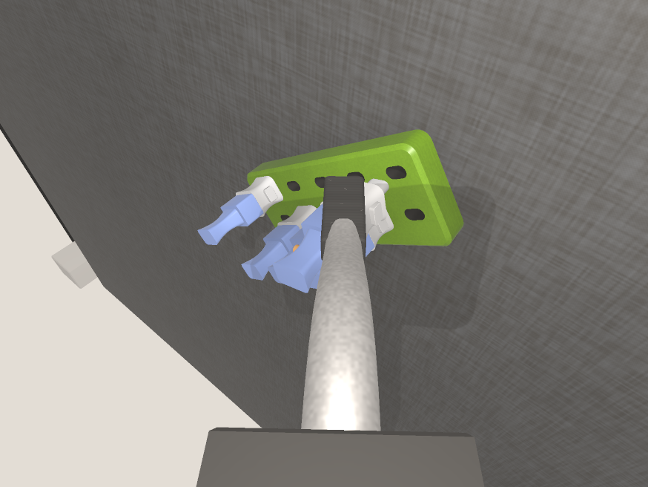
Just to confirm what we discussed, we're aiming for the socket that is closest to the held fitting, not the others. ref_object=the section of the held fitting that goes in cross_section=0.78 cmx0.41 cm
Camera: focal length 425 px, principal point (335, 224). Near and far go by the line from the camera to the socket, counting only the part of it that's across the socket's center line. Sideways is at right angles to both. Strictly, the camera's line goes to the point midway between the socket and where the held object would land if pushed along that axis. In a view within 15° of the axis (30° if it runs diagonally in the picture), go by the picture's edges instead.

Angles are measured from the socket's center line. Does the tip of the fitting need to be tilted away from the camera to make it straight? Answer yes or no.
no

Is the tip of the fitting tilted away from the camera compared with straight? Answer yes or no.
yes

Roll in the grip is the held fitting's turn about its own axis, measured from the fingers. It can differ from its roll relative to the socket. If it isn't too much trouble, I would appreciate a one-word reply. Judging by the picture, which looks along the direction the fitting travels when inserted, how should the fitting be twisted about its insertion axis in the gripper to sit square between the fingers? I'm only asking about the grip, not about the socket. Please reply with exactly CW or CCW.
CW

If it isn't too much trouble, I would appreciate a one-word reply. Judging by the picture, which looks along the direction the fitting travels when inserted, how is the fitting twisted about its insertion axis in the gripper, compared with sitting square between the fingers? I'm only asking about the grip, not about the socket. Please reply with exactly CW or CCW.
CCW

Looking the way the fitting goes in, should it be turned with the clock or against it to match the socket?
Against it

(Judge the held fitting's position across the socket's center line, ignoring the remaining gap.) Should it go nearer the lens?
Yes

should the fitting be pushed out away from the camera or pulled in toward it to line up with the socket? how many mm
pulled in toward the camera, 2 mm

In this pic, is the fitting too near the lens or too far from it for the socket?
Too far
